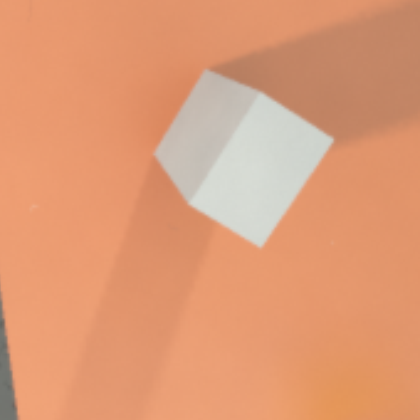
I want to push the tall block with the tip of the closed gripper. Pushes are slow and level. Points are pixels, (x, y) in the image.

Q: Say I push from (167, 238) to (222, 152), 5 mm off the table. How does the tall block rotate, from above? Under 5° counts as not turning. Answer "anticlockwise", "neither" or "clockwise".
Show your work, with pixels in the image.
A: In the image, it goes mostly up.
The center of mass is at (229, 147). Projected to the push's height, it's at (209, 131).
The push's line passes right of the center of mass.
Pushing up, right of the center of mass, turns it counterclockwise.
Answer: anticlockwise
